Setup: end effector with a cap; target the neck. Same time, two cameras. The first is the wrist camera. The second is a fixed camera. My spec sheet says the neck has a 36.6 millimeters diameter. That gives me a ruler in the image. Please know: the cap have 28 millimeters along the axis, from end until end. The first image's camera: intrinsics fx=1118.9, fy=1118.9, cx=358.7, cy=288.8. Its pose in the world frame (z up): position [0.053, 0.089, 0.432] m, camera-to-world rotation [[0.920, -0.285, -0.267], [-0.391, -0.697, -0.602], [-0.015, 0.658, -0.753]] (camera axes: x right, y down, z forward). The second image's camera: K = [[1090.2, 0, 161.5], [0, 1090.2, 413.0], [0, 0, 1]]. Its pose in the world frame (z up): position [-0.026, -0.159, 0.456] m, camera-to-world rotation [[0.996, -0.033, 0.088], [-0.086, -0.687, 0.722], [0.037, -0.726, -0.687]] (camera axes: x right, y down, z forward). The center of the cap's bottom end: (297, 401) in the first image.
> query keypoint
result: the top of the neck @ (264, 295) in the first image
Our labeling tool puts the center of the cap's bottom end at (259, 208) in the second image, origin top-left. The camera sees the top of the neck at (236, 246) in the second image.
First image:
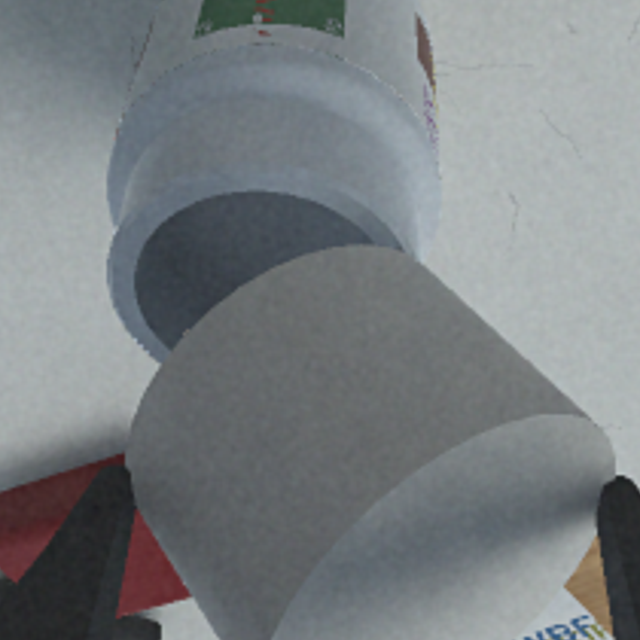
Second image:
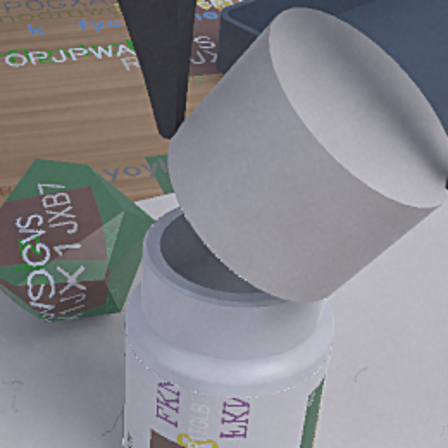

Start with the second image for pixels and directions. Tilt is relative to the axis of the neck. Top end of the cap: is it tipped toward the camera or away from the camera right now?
toward
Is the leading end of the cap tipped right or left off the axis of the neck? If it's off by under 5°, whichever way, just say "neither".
left
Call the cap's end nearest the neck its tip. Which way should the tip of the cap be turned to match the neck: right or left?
Right
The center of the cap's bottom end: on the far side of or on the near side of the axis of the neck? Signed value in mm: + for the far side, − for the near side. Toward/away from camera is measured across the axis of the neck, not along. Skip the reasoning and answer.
-5
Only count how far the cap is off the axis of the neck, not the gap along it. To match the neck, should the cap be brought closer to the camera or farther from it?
Farther
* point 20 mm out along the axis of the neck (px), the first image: (248, 424)
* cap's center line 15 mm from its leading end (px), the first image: (373, 492)
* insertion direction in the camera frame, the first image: [0.01, -0.66, 0.75]
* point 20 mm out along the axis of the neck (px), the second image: (246, 154)
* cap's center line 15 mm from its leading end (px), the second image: (313, 156)
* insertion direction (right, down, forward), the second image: [-0.04, 0.73, 0.69]
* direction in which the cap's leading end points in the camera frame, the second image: [-0.56, 0.47, 0.68]
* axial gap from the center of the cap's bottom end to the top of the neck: 12 mm
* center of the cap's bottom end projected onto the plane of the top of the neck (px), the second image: (253, 264)
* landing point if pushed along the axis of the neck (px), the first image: (303, 324)
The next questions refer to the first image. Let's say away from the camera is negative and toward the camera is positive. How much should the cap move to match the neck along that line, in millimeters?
+4 mm
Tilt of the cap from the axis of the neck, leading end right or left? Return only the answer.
left
